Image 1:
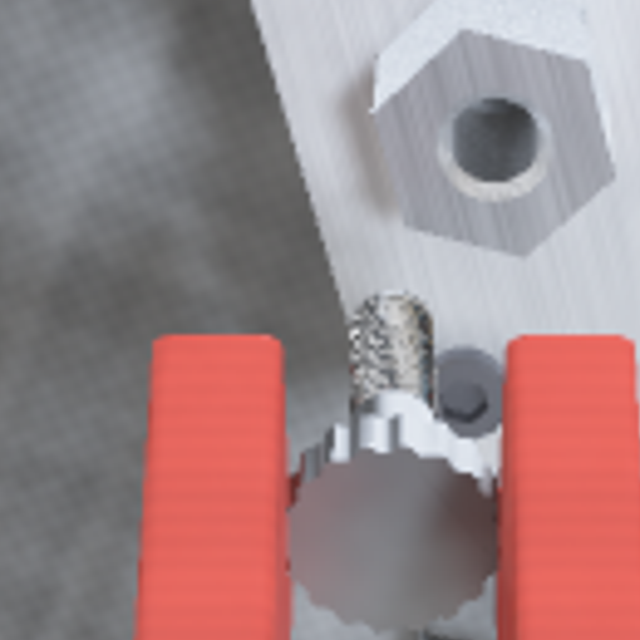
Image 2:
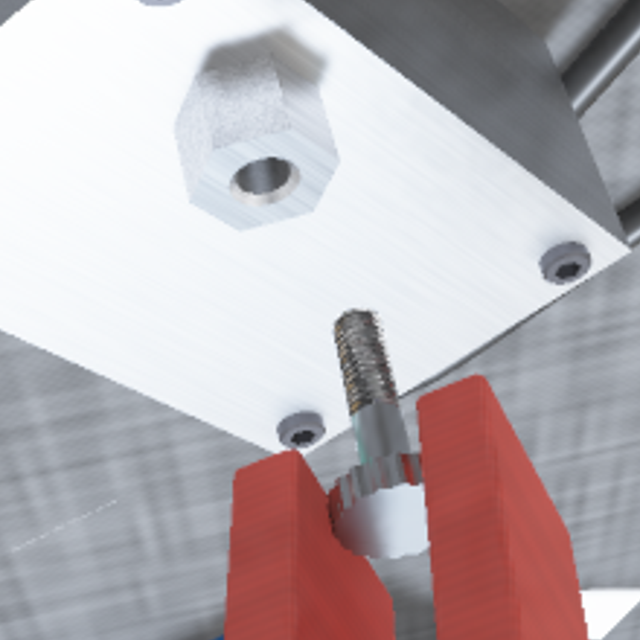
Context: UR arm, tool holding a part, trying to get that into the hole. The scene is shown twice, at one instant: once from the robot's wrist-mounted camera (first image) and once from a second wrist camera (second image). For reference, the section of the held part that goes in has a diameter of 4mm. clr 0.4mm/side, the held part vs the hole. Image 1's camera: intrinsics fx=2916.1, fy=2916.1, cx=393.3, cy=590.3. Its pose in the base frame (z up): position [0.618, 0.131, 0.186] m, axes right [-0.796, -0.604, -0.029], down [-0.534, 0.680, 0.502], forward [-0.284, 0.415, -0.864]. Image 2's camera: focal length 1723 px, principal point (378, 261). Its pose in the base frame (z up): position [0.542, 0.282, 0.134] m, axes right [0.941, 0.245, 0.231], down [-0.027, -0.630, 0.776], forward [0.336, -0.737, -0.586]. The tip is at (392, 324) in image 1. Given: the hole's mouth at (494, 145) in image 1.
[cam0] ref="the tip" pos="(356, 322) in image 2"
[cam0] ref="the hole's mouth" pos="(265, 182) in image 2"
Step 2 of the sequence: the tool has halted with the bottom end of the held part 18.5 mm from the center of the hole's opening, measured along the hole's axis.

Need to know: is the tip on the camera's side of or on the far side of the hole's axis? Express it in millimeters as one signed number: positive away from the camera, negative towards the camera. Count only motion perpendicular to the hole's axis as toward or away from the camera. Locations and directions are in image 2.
-3.1
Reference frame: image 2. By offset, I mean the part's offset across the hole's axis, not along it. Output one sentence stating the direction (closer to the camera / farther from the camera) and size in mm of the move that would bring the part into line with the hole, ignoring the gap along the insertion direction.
Move it 3.1 mm farther from the camera.
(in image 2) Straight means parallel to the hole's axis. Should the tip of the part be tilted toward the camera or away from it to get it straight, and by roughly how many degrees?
Toward the camera, 4°
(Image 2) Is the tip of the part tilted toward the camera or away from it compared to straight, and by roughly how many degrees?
Away from the camera, 4°
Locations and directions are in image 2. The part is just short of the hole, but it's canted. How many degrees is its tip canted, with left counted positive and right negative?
-3°
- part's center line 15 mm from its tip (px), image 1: (392, 497)
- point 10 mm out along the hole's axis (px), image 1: (495, 220)
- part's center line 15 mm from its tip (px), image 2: (390, 482)
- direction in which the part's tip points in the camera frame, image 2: [-0.17, -0.74, 0.65]
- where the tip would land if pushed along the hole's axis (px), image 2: (307, 146)
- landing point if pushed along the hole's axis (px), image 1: (402, 177)
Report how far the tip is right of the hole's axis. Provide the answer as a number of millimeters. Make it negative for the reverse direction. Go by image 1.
-4.8
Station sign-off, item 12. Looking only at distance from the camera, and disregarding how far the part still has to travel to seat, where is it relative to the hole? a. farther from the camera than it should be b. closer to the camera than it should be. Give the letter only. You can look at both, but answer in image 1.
a
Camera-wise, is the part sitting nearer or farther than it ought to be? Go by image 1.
farther
